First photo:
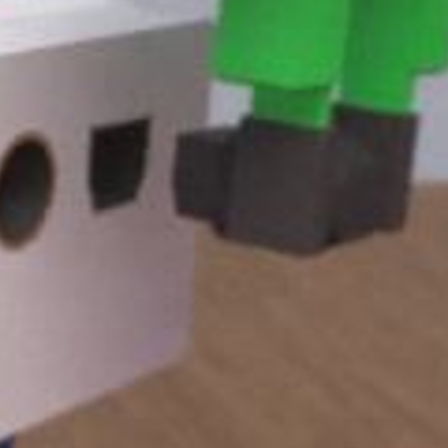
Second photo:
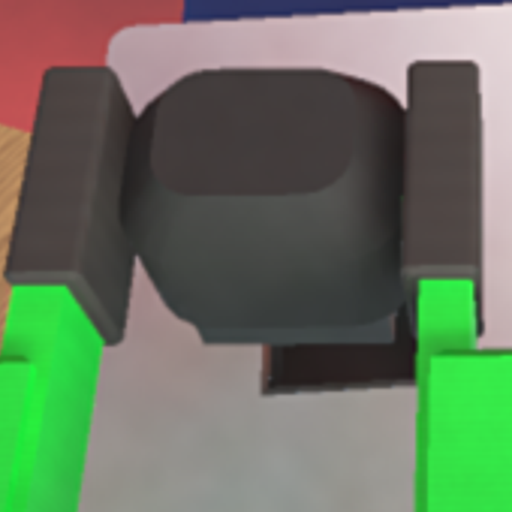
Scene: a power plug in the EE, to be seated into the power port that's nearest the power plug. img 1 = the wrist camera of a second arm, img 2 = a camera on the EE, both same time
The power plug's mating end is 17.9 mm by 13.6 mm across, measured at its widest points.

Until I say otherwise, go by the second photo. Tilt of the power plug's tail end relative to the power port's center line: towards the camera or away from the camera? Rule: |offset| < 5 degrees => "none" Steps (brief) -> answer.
Tip at (304, 279)
20 mm back along its center line: (271, 179)
If it were straight, that would be at (271, 179)
The difference has a component of 0.0 px towards the camera
At about 10.19 px/mm, that's 0.0 / 10.19 = 0.0 mm
Its tail end leans asin(0.0 / 20) = 0° that way
Answer: none

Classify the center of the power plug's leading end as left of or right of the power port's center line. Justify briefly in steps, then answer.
Tip at (304, 279), power port at (358, 318)
Gap along the axis ≈ 12.5 mm
Pushed straight in, it lands at (321, 329)
Its miss has a component of 38.6 px left
Scale that way ≈ 9.66 px/mm
Offset = 38.6 / 9.66 = 4.0 mm
Answer: left

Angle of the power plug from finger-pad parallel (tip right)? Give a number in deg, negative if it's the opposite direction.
0
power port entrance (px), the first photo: (118, 165)
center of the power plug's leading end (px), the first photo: (198, 169)
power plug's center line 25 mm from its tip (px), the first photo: (343, 199)
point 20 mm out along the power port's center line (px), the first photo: (228, 187)
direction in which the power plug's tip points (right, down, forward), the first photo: [-0.78, -0.17, 0.60]
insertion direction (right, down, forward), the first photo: [-0.78, -0.17, 0.60]
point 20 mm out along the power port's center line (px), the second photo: (335, 233)
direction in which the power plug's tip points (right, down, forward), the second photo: [0.01, 0.52, 0.85]
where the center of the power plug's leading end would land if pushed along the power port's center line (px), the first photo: (131, 156)
